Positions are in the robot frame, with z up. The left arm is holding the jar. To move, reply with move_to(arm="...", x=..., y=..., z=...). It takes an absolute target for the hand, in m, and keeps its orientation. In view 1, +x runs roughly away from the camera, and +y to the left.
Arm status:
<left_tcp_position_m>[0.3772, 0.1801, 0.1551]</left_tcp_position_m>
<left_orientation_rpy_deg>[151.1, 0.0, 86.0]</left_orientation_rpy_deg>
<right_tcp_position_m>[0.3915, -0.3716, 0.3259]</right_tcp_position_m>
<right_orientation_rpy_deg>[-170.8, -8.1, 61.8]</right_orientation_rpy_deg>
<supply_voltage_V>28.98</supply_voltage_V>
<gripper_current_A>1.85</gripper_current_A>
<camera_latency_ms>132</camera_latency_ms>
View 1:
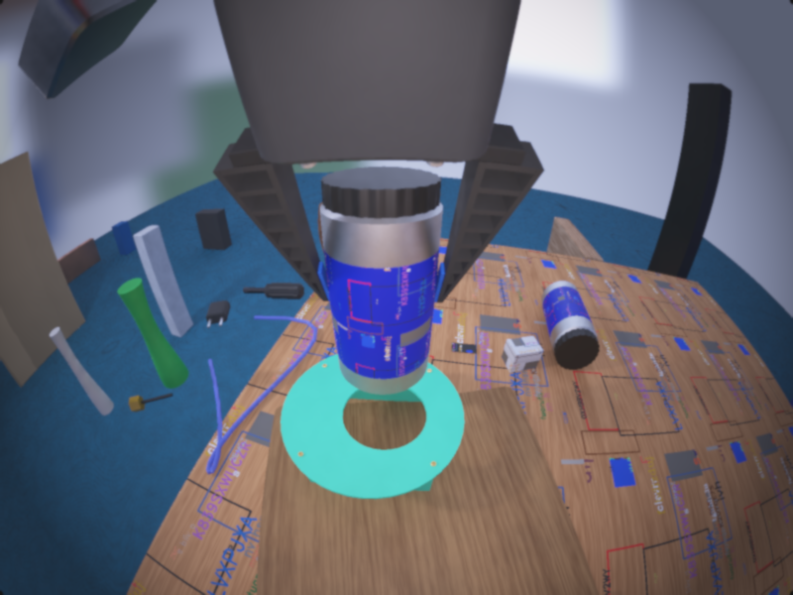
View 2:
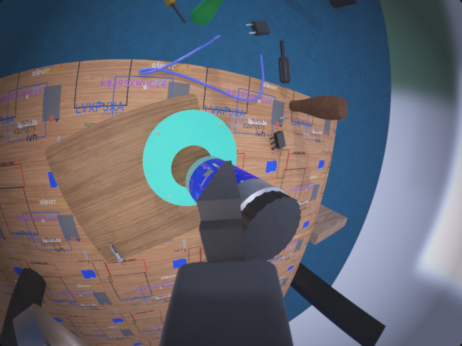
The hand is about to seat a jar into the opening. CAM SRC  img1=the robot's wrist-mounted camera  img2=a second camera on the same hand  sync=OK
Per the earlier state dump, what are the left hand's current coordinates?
[0.3772, 0.1801, 0.1551]
